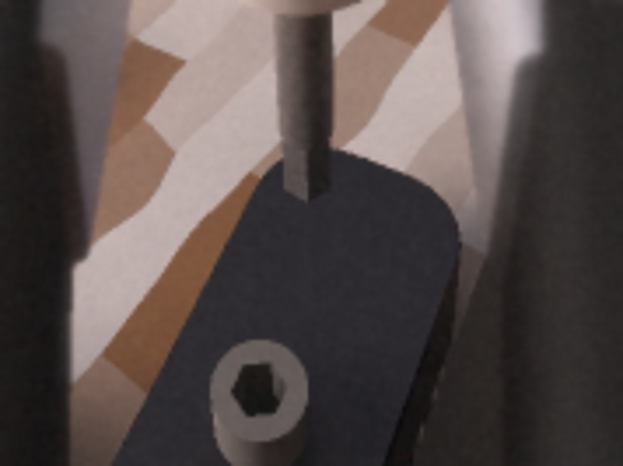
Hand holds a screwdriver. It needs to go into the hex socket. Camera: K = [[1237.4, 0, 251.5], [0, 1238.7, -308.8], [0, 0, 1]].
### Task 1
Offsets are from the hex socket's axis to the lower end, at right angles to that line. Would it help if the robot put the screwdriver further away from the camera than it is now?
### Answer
No
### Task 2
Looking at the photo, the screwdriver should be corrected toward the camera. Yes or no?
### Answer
Yes
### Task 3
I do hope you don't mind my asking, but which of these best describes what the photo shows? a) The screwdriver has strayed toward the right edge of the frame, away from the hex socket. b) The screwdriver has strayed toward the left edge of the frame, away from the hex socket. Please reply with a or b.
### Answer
a
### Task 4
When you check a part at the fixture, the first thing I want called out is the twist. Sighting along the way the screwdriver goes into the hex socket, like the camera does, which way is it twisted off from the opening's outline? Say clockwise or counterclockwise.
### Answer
counterclockwise
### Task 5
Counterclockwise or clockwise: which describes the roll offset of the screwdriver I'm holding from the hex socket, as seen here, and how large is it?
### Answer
Counterclockwise, 24°.
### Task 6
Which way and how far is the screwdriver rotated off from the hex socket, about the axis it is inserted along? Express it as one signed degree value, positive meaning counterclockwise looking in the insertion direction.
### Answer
+24°
